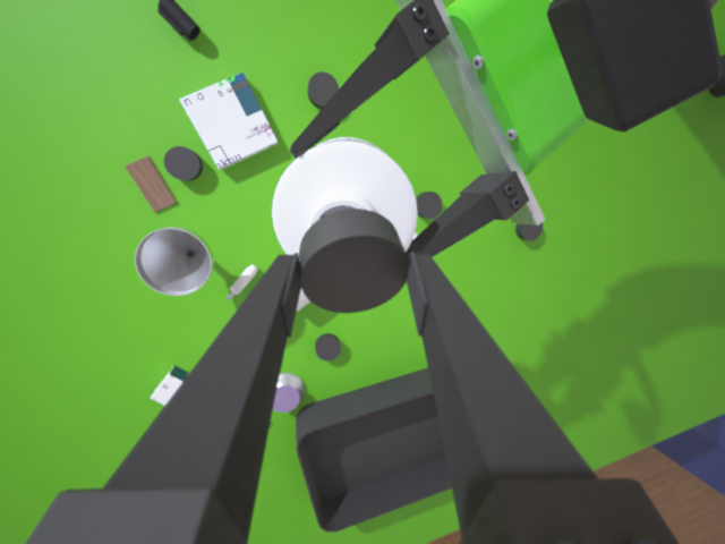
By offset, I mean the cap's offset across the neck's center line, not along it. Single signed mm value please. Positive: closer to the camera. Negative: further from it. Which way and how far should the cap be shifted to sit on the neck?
-1.8
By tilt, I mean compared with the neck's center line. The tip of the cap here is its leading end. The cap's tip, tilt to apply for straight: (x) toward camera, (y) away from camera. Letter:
y
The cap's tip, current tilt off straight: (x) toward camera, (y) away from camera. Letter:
x
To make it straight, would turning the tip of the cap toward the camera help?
No
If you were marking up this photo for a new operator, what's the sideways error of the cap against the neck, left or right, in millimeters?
Right, 2.5 mm
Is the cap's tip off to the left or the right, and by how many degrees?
The left, 10°
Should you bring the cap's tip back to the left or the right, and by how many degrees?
The right, 10°
